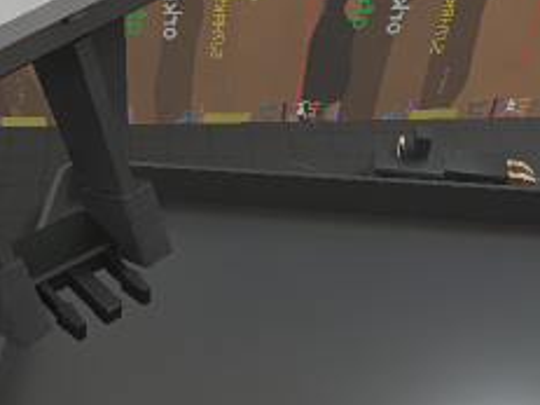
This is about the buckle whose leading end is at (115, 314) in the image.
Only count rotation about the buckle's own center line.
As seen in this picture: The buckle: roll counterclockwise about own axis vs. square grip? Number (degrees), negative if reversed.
-5.6

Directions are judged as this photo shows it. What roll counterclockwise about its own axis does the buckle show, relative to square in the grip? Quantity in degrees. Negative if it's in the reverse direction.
-5.6
